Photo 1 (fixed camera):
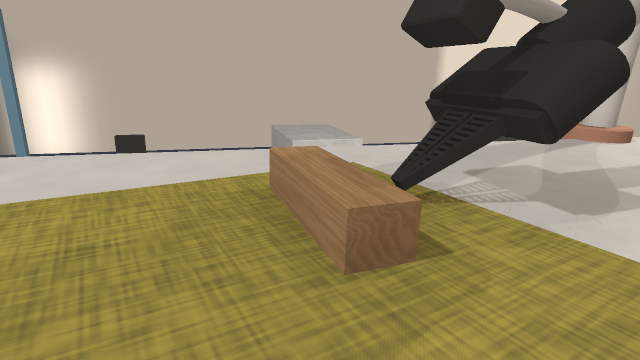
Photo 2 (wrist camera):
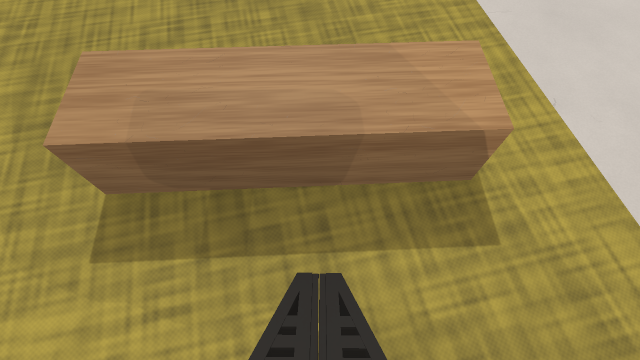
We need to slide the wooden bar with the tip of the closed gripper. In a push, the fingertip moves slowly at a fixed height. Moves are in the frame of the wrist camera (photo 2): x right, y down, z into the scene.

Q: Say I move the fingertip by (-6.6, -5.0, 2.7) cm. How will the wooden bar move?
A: It slides, and turns clockwise by about 15° (seen from above).

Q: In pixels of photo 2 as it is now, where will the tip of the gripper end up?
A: (134, 121)

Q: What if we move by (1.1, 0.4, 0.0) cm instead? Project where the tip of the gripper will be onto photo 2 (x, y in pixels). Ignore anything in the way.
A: (358, 298)
